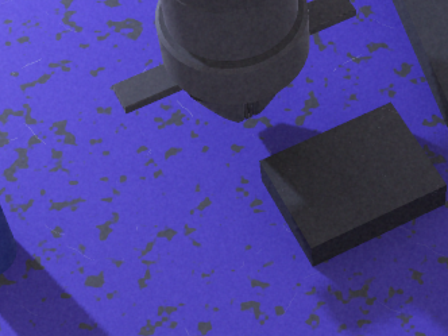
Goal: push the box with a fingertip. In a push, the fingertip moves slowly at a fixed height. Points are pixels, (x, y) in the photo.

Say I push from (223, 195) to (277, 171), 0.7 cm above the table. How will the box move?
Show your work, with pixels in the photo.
In the photo, it goes mostly right.
The center of mass is at (352, 182).
The push's line passes above the center of mass.
Pushing right, above the center of mass, turns it clockwise.
Answer: It slides, and turns clockwise by about 15° (seen from above).
